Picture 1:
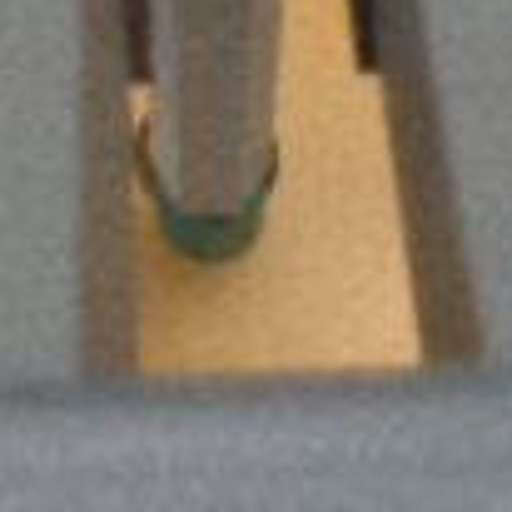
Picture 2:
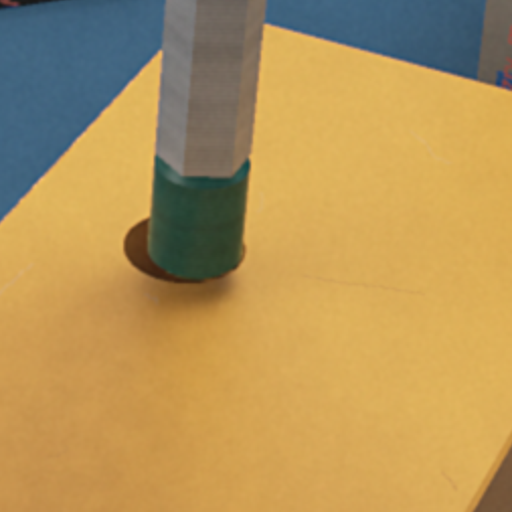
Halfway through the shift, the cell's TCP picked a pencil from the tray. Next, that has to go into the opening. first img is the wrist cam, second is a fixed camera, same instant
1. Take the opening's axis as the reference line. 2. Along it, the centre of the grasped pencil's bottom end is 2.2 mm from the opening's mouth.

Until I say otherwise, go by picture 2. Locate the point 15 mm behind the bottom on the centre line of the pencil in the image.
(205,124)
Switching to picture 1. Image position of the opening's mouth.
(206,154)
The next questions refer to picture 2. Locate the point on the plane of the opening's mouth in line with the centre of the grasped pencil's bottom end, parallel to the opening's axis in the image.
(193,276)
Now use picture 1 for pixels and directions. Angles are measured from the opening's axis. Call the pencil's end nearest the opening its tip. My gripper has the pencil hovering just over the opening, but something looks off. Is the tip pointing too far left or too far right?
Too far left.
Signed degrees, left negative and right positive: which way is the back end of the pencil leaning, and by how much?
+1.6°
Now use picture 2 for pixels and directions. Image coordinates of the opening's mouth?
(184,246)
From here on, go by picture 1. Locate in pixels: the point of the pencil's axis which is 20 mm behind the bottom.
(210,125)
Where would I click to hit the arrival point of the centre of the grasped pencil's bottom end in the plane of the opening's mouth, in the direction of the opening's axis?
(210,216)
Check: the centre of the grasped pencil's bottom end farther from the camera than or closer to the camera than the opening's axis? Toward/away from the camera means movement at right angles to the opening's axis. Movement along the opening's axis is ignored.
Closer
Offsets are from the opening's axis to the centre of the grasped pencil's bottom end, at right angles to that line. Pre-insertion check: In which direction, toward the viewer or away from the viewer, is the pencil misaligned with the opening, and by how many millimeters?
Toward the viewer, 4.8 mm
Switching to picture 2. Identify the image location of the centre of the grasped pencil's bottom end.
(194,258)
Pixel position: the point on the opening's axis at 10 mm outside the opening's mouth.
(188,160)
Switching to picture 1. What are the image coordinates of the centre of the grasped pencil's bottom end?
(209,208)
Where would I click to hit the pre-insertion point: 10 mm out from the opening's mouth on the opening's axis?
(202,114)
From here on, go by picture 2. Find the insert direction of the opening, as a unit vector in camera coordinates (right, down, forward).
[-0.03, 0.83, 0.56]
